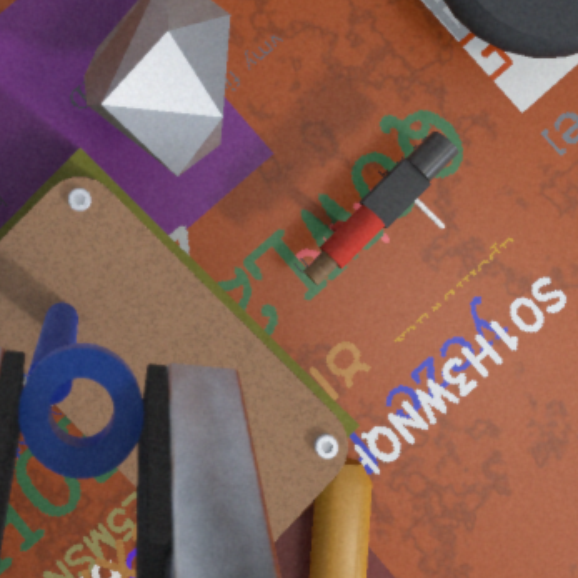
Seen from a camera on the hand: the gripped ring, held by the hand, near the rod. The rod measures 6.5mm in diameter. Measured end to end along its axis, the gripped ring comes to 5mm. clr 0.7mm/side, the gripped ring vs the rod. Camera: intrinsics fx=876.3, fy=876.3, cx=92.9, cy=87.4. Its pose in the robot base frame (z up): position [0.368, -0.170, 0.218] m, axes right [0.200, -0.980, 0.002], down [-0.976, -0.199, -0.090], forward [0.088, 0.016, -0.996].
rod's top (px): (49, 381)
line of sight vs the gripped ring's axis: 11 degrees
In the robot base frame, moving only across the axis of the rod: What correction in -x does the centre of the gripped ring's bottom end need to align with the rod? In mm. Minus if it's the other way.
1
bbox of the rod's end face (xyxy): [26, 357, 72, 404]
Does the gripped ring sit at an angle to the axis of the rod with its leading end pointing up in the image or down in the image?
down
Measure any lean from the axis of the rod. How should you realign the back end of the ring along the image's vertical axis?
Tilt it down
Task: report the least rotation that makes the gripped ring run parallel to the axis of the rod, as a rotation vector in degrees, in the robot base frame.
[2, -4, 0]
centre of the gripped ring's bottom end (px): (82, 404)
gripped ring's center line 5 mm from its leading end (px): (81, 412)
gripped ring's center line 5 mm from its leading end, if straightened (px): (81, 415)
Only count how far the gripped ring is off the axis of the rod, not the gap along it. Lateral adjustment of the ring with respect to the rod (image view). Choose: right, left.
Left
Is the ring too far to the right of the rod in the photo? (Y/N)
Y
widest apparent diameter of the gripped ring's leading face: 125 px
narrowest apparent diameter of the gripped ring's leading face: 118 px
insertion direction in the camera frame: [0.00, 0.09, 1.00]
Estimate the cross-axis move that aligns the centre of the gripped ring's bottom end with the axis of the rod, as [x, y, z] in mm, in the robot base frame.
[-1.0, 4.6, 0.0]
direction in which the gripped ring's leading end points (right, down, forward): [0.01, 0.16, 0.99]
